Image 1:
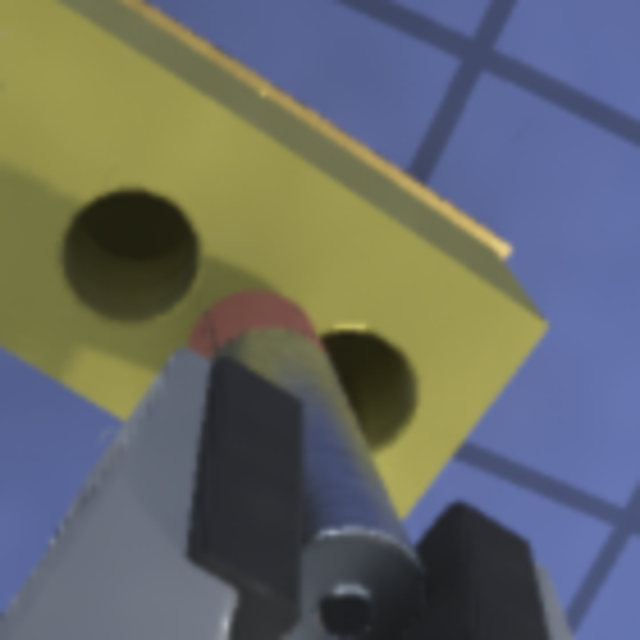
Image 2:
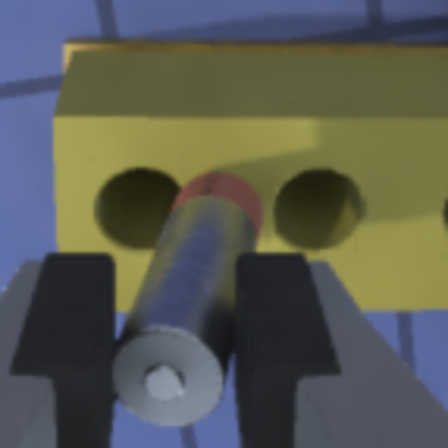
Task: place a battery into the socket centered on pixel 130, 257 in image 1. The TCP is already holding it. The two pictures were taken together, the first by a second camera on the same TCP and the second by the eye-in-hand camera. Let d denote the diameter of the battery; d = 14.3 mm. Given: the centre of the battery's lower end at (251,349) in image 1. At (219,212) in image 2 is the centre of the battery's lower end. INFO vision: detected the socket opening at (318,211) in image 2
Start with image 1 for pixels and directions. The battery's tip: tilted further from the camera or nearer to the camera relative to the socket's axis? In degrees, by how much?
7 deg nearer
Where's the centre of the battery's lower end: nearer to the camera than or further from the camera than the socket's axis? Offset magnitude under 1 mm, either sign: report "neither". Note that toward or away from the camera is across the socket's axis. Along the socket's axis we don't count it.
further
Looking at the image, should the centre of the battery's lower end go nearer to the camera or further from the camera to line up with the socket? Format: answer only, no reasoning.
nearer
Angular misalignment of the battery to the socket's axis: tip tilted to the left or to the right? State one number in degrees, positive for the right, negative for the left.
-7
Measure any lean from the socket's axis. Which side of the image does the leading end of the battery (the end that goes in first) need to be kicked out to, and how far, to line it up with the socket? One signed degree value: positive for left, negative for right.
-7°
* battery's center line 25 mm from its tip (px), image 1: (291,459)
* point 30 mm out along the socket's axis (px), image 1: (118,342)
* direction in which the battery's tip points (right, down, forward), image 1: [-0.19, -0.50, 0.85]
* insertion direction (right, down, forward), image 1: [-0.07, -0.40, 0.92]
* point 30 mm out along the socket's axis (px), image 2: (342,306)
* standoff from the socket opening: 2 mm
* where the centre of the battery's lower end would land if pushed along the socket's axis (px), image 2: (219,206)
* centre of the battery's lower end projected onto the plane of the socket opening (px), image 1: (251,343)
